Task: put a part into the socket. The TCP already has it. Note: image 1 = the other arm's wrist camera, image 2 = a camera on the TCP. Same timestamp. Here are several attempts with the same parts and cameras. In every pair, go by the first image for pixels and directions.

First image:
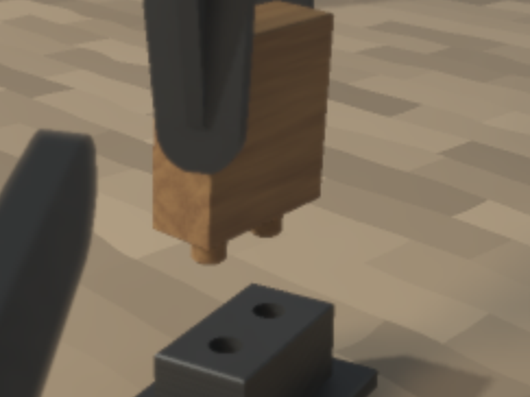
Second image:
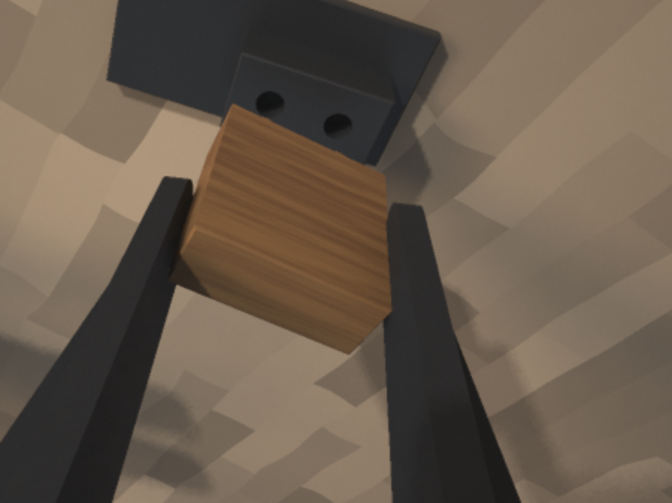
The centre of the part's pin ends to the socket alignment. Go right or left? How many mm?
right, 2.0 mm
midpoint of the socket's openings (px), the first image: (248, 327)
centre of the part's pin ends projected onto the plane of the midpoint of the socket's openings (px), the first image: (237, 327)

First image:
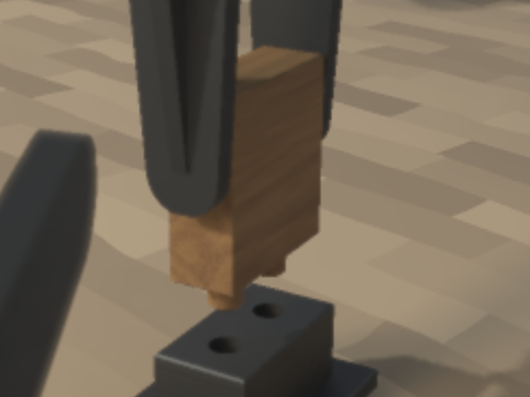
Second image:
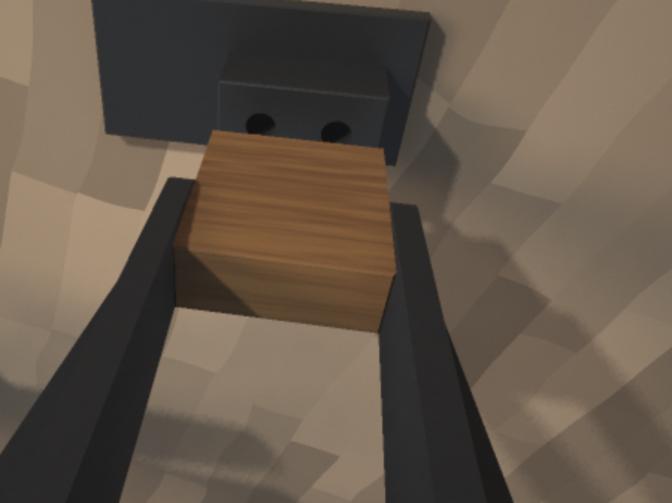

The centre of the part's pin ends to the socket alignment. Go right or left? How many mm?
0.0 mm
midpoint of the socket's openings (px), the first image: (248, 327)
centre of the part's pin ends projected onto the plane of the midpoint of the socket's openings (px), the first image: (248, 327)
